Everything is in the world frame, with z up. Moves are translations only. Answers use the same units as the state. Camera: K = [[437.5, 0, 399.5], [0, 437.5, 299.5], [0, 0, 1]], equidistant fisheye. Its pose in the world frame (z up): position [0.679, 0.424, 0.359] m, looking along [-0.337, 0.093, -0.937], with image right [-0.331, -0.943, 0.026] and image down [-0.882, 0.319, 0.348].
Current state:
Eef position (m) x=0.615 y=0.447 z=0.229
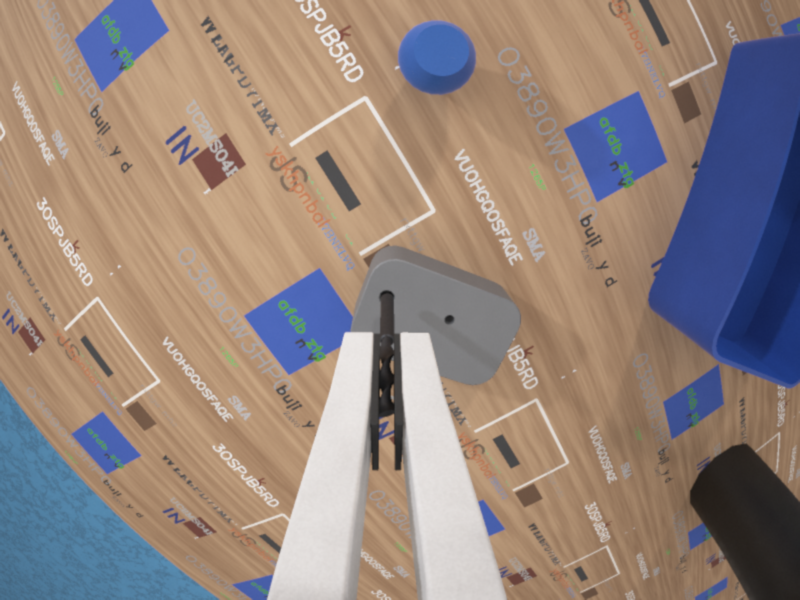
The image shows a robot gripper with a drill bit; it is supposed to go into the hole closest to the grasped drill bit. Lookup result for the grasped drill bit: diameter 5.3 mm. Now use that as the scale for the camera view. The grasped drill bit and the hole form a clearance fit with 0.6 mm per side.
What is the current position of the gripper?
x=0.615 y=0.447 z=0.229
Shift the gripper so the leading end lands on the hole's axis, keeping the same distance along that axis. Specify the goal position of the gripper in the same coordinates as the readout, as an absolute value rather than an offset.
x=0.613 y=0.448 z=0.229
